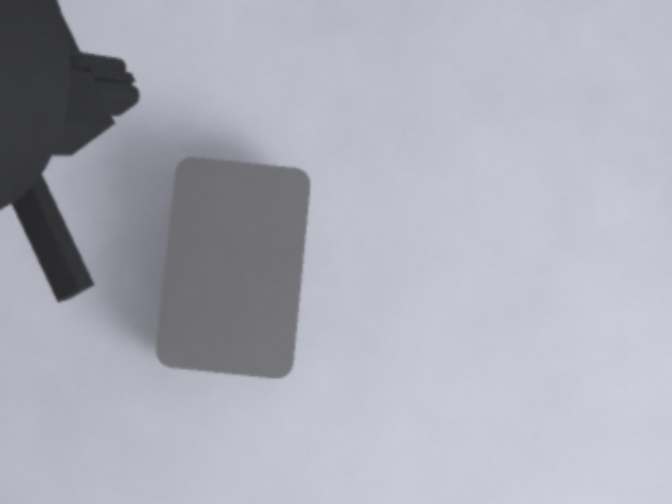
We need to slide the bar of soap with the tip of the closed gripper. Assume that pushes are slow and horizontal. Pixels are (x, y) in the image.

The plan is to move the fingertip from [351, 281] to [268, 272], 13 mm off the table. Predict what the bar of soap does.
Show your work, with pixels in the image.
In the image, it goes mostly left.
The center of mass is at [232, 268].
The push's line passes through the center of mass.
Pushing left, through the center of mass, slides it with almost no turn.
Answer: It slides along with almost no turn.
